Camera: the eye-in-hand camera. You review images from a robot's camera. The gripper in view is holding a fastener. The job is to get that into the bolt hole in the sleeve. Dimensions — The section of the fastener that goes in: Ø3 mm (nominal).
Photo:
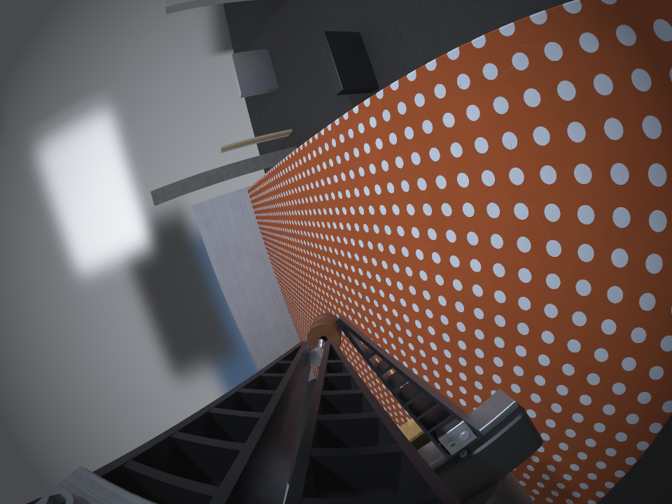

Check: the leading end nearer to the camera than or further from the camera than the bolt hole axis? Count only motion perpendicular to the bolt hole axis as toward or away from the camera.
nearer
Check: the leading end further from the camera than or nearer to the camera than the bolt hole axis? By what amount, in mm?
nearer, 1.9 mm
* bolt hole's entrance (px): (323, 340)
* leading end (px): (321, 341)
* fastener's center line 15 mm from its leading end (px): (318, 354)
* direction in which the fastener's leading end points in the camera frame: [0.02, -0.02, 1.00]
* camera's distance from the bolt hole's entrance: 13.5 cm
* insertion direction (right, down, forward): [0.04, -0.02, 1.00]
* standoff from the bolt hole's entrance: 8.3 mm
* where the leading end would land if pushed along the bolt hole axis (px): (322, 336)
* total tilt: 1°
